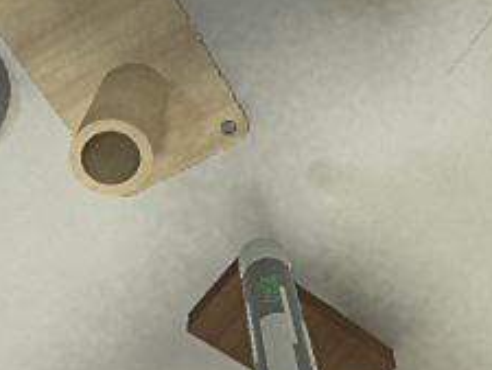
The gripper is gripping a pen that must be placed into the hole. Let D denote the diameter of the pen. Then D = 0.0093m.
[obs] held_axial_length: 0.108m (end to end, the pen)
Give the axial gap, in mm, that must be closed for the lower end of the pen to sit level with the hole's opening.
33.2 mm
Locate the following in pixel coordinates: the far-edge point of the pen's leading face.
(259, 273)
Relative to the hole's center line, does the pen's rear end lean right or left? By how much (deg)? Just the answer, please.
right, 3 degrees
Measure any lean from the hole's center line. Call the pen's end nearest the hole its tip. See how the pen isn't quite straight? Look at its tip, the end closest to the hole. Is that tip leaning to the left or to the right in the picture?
Left
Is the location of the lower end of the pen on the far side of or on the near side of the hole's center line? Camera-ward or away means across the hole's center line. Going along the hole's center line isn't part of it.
far side
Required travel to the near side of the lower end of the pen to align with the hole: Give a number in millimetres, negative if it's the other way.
2.5
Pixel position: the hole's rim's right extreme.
(140, 161)
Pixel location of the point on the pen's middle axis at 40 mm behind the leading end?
(283, 360)
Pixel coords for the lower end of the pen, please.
(262, 256)
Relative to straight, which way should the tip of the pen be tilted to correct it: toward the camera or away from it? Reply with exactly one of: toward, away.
toward
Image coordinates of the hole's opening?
(110, 158)
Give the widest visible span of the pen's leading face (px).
38 px
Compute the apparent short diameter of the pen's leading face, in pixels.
33 px
